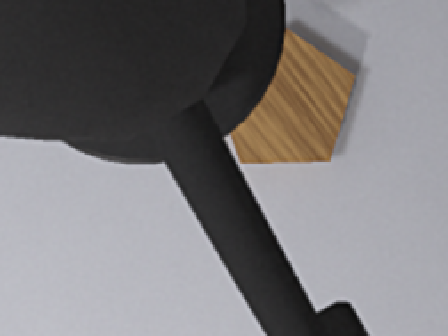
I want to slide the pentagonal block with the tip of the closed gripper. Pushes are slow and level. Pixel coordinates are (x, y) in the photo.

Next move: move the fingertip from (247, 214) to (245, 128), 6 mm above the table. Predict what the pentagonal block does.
It slides, and turns clockwise by about 20° (seen from above).

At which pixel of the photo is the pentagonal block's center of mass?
(283, 100)

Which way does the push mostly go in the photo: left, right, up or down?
up
